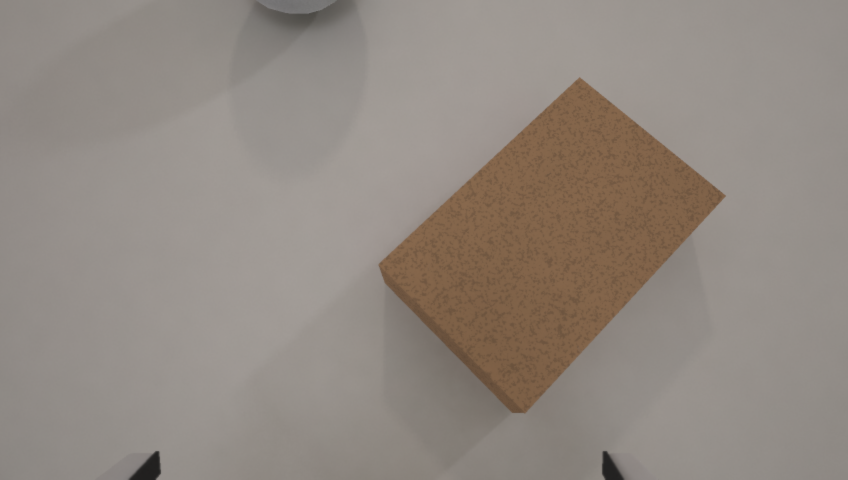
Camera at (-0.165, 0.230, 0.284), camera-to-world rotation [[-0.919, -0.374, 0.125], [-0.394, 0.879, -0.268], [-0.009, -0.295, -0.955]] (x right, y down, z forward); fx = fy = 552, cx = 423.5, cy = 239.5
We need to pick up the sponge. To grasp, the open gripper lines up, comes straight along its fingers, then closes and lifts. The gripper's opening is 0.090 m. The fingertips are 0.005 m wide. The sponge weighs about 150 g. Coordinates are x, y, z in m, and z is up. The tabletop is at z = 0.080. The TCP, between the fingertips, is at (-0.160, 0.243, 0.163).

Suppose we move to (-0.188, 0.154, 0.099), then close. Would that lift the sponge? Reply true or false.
false

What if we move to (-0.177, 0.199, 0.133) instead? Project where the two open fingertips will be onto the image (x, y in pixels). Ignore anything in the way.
(349, 322) and (678, 322)

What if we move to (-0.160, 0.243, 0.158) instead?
(172, 460) and (594, 460)
